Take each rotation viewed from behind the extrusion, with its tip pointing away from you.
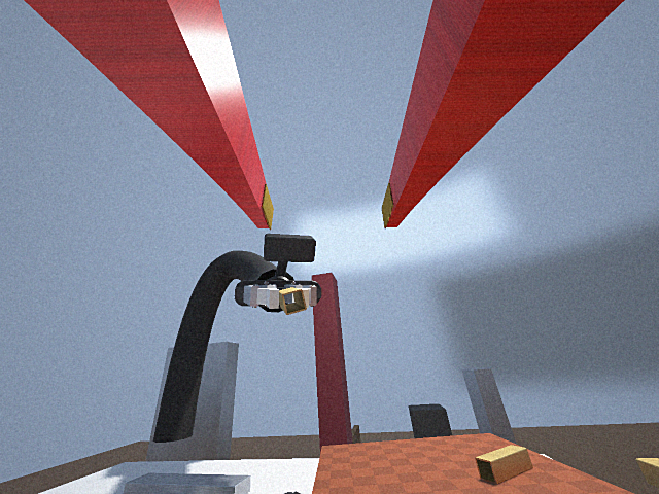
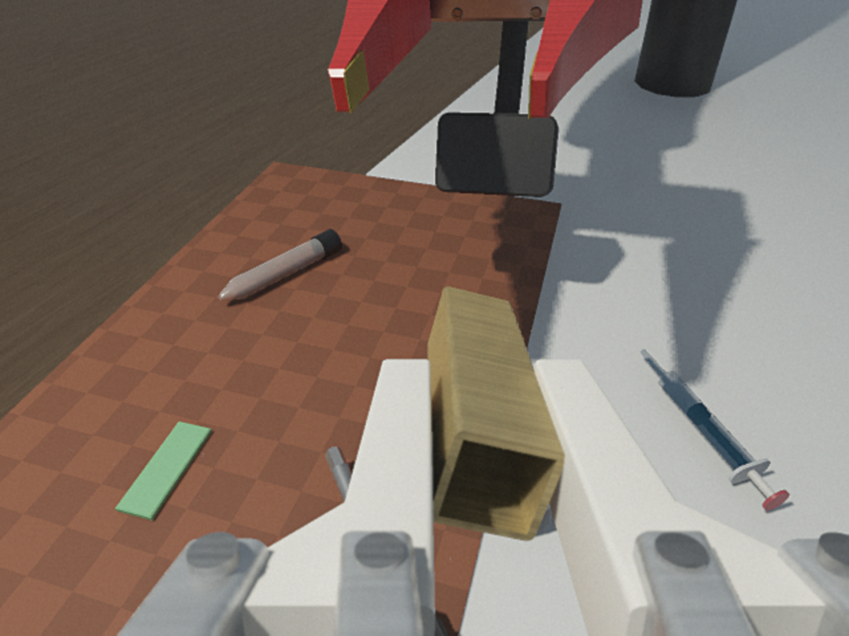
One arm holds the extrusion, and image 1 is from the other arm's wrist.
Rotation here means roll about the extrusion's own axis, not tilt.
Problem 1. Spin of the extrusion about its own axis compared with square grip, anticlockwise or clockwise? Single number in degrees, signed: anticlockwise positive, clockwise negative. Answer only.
-14

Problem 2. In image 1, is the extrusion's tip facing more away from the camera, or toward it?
toward
